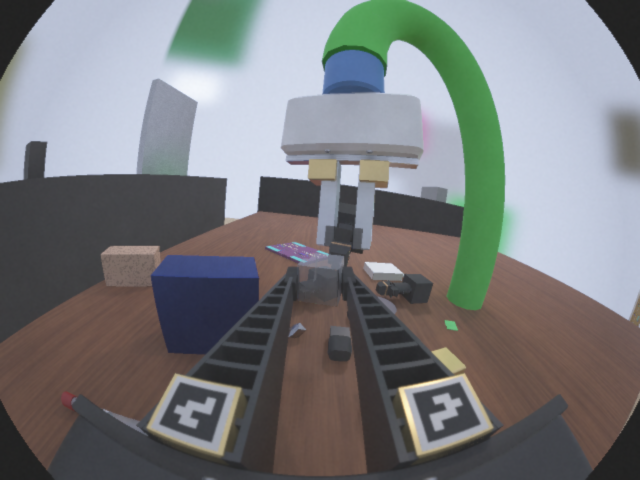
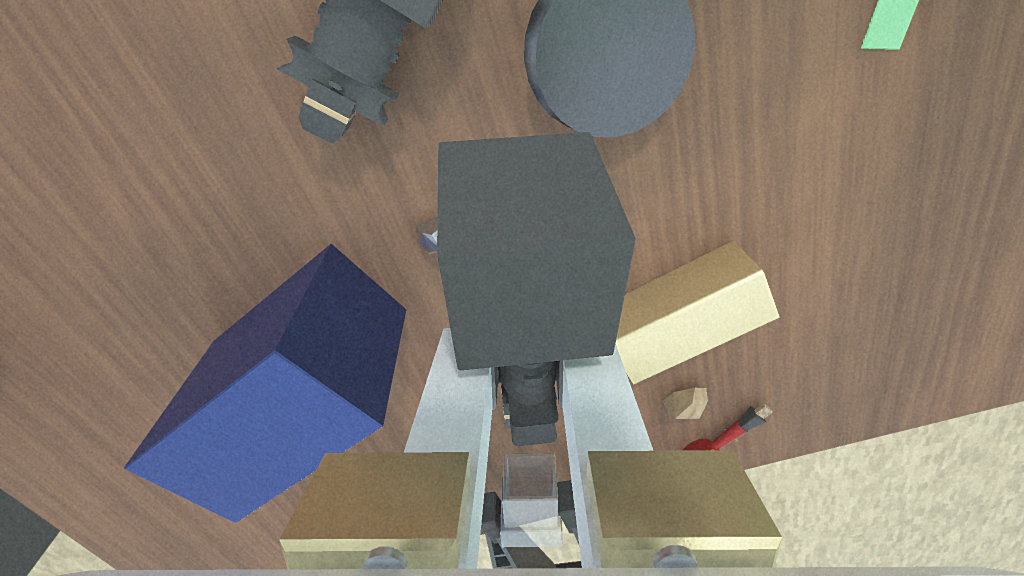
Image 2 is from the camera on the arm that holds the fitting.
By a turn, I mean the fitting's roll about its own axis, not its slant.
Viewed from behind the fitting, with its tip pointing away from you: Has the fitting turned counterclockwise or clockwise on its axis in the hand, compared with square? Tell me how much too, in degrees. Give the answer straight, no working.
6° counterclockwise
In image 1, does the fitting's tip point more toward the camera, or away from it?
toward
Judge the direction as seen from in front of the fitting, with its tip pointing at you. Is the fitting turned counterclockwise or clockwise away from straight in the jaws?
clockwise
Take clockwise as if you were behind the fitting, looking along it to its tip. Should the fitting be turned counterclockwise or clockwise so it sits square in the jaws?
clockwise
